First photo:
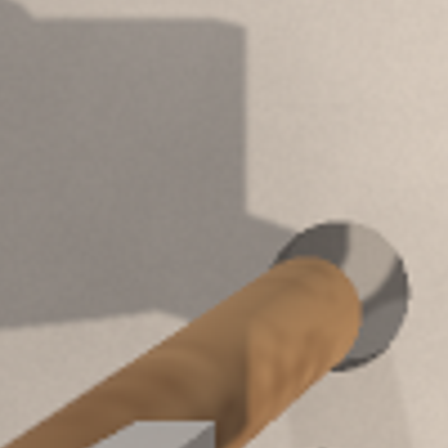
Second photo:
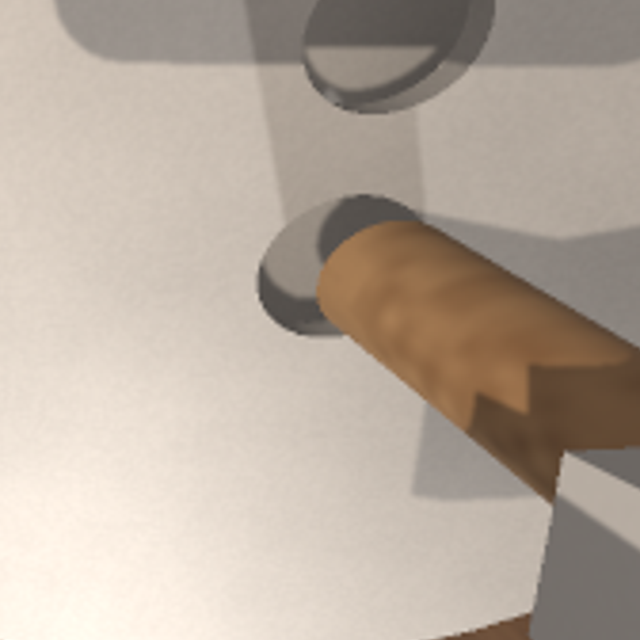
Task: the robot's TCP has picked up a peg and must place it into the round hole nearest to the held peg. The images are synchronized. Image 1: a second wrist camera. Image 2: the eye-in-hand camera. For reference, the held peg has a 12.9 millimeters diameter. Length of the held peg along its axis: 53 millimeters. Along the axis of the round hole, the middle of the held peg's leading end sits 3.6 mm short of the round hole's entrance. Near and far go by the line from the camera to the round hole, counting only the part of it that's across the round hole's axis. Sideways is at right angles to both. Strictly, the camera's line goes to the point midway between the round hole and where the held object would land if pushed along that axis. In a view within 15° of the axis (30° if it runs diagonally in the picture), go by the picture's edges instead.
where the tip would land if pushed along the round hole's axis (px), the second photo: (361, 261)
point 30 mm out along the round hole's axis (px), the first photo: (143, 446)
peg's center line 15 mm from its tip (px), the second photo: (513, 368)
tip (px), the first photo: (303, 316)
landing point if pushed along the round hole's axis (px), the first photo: (321, 302)
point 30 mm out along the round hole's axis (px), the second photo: (619, 470)
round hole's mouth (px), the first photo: (336, 296)
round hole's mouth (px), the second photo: (342, 268)
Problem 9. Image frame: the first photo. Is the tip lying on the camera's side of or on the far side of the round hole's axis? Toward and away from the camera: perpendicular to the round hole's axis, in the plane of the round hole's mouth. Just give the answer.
far side
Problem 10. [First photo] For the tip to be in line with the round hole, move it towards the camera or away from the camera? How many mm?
1.8 mm towards
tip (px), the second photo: (386, 278)
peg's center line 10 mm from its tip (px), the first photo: (245, 361)
